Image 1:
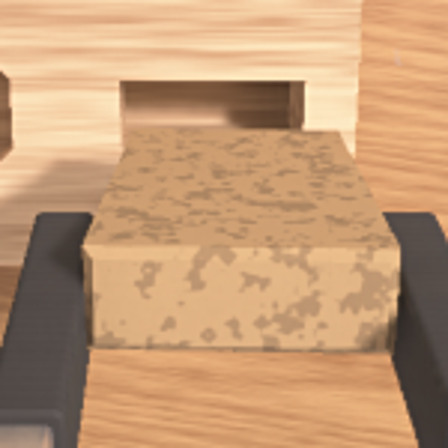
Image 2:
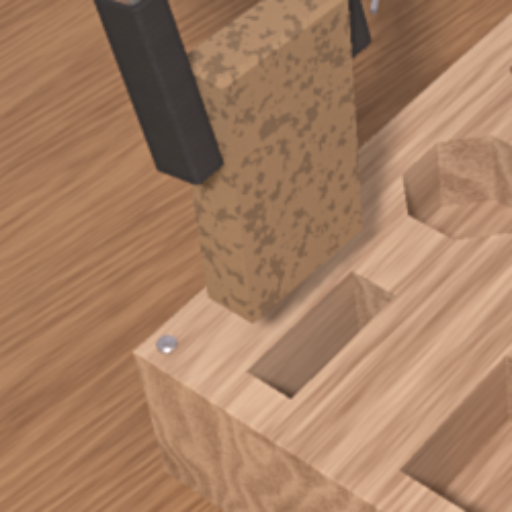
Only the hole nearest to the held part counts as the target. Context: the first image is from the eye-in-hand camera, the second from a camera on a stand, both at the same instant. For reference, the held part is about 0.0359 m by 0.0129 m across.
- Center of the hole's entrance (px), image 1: (212, 113)
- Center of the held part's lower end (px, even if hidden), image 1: (234, 163)
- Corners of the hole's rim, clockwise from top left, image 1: (119, 80), (305, 79), (303, 146), (120, 147)
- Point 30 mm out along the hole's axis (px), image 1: (221, 147)
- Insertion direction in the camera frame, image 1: [-0.02, -0.28, 0.96]
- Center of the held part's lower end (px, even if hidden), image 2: (287, 266)
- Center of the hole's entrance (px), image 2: (322, 332)
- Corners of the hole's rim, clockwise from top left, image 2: (245, 371), (351, 270), (396, 295), (291, 399)
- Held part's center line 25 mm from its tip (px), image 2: (278, 181)
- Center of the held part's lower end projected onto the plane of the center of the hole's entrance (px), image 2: (298, 331)
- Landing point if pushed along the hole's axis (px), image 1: (226, 137)
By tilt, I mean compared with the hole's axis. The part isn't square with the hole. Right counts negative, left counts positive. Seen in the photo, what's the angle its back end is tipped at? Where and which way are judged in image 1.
4°
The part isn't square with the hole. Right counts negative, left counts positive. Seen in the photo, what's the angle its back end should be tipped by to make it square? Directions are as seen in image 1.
-4°
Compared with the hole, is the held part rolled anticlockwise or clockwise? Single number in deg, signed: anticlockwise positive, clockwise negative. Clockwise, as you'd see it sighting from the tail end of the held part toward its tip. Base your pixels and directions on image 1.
0
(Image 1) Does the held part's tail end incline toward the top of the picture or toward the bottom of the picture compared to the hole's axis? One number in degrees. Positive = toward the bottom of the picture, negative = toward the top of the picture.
0
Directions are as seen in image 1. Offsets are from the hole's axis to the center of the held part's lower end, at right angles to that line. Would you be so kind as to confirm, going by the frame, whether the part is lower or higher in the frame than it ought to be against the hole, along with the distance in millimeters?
Lower, 5 mm
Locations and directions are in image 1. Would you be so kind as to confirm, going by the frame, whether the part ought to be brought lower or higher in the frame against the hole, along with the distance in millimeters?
Higher, 5 mm
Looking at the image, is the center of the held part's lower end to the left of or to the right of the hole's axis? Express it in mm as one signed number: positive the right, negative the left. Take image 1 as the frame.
3
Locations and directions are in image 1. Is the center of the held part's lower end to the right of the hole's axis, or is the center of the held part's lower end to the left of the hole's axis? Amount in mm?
3 mm right
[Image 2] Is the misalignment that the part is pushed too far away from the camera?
Yes
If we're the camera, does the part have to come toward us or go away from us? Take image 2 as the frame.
toward us
